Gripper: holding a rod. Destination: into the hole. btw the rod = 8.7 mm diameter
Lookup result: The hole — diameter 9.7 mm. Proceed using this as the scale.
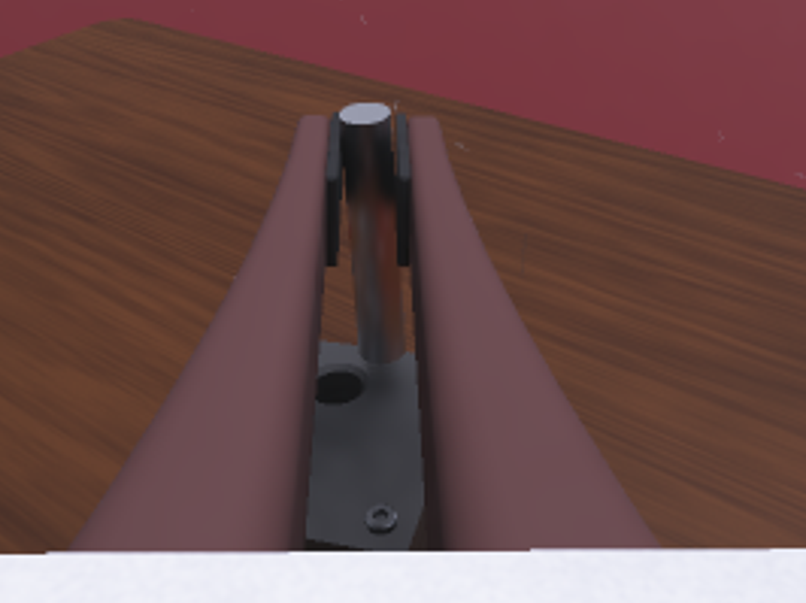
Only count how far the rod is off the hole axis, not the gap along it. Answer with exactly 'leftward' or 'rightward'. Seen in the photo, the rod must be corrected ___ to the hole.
leftward
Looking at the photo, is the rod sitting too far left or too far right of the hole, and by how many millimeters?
Too far right, 8.9 mm
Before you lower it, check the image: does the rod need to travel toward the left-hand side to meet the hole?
Yes
